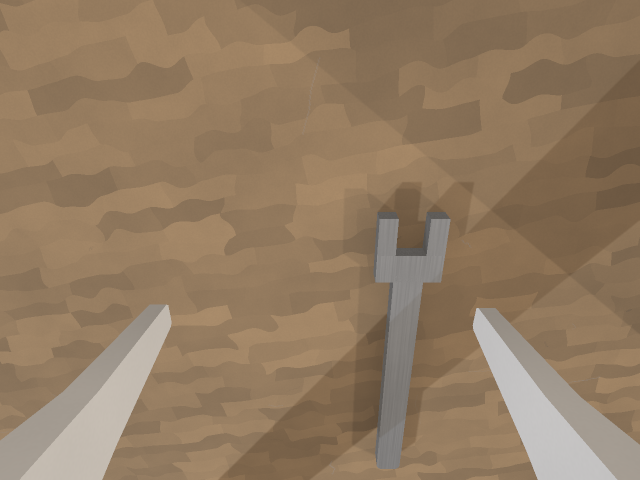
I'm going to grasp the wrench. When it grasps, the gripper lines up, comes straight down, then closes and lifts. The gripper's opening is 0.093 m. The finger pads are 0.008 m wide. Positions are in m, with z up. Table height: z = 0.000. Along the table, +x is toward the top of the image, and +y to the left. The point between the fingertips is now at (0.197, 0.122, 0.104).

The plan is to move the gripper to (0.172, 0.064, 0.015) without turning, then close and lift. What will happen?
The fingers miss it, and close on air.
